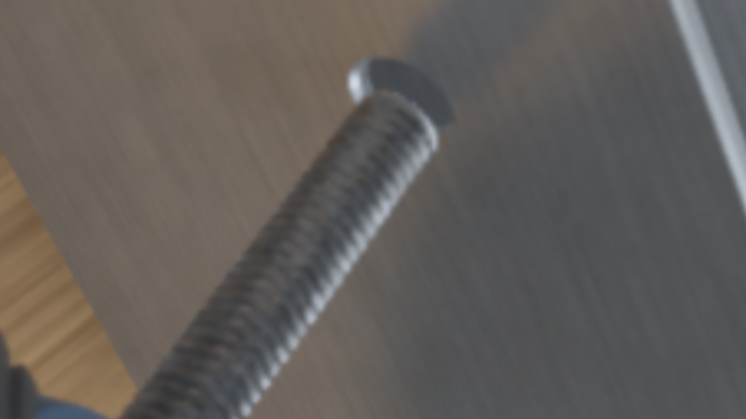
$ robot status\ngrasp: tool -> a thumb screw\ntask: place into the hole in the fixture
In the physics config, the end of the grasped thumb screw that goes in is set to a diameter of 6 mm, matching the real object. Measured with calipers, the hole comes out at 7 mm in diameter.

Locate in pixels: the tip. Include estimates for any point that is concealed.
(399, 122)

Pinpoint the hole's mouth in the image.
(401, 102)

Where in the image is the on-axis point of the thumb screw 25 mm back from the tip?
(195, 400)

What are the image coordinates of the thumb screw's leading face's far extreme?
(384, 143)

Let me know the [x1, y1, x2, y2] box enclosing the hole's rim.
[356, 62, 448, 142]

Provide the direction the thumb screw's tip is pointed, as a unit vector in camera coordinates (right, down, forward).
[0.58, -0.57, 0.59]

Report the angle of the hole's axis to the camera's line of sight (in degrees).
53.0°

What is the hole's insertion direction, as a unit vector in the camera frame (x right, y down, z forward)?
[0.58, -0.57, 0.59]

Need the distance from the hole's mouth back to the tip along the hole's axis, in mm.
2.7 mm

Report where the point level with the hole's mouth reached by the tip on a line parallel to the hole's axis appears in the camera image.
(418, 97)

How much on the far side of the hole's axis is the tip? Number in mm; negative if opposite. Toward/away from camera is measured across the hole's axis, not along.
-1.6

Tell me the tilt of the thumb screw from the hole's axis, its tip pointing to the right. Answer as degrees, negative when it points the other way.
0.0

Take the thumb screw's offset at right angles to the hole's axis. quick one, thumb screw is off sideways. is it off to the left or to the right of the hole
to the right
